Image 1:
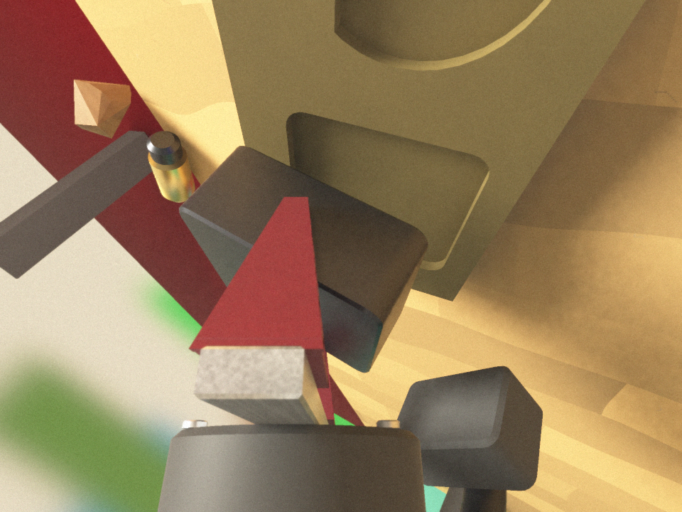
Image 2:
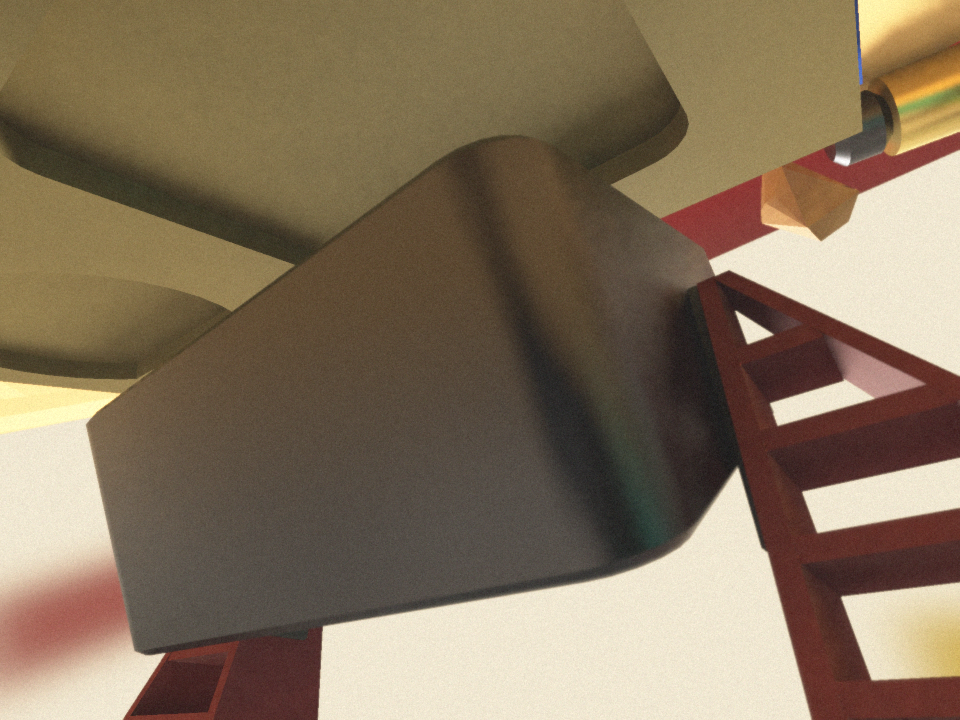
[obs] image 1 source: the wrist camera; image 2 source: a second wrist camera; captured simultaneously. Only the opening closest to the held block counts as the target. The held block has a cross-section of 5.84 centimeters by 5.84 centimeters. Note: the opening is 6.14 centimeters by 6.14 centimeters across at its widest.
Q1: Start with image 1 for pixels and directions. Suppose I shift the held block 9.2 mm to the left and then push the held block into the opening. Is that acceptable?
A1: Not yet. That move goes the wrong way. Swing the held block's rear end 11° to the right and 7° nearer to the camera, pivoting on its leading end. Move the held block 9.2 mm to the right. Then push it straight in.
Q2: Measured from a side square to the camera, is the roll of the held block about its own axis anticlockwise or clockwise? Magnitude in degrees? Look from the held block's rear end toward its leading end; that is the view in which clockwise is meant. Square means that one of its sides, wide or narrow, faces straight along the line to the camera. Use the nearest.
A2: anticlockwise, 18°
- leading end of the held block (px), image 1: [329, 241]
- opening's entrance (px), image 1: [374, 204]
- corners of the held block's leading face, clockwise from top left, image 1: [237, 141], [429, 233], [398, 314], [270, 245]
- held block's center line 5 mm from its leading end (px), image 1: [321, 252]
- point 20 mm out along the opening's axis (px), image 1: [357, 249]
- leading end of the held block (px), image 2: [432, 325]
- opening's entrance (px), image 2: [377, 144]
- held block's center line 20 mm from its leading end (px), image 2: [484, 480]
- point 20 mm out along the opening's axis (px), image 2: [392, 294]
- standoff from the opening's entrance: 21.0 mm
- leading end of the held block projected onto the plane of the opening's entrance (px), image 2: [415, 182]
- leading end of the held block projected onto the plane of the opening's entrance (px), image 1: [350, 193]
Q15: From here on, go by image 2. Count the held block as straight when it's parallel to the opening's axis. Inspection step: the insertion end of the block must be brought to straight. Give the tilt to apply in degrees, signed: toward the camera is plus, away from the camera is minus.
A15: -6°
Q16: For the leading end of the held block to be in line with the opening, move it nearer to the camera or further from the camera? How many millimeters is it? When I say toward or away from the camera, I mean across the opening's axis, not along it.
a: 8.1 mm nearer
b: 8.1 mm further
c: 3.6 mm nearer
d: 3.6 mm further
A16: a
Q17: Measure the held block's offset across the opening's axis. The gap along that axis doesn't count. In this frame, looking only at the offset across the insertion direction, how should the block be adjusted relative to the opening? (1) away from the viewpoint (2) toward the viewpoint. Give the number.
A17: 2
